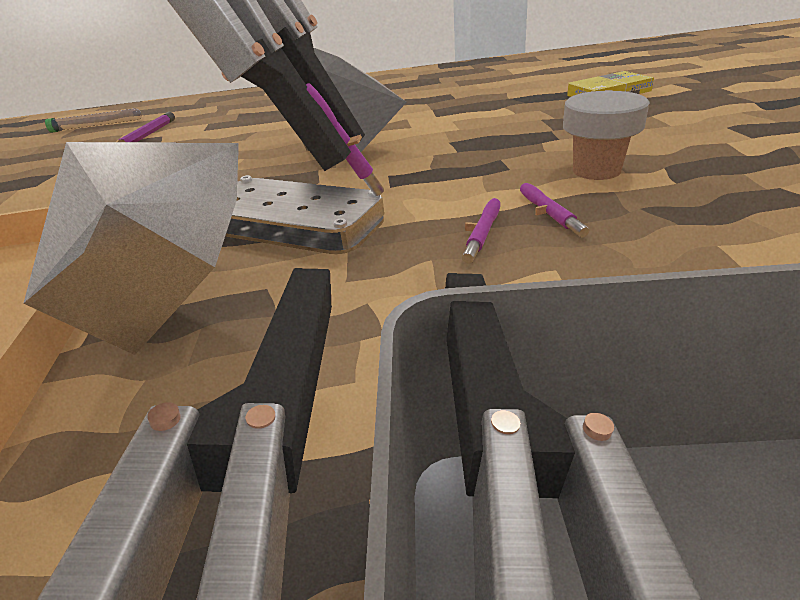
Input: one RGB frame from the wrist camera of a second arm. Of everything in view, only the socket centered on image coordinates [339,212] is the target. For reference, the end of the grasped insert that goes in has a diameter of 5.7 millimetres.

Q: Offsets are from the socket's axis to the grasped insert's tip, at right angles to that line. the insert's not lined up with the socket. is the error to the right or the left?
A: to the right
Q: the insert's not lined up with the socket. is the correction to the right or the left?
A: to the left
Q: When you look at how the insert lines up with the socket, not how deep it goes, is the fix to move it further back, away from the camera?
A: Yes
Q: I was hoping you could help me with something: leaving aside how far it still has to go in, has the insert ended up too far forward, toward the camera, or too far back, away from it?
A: forward
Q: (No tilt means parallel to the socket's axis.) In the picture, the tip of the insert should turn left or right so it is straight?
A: left
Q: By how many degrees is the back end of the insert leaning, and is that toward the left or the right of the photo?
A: 26°, toward the left.
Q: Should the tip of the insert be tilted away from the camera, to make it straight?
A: No
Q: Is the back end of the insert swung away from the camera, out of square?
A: No
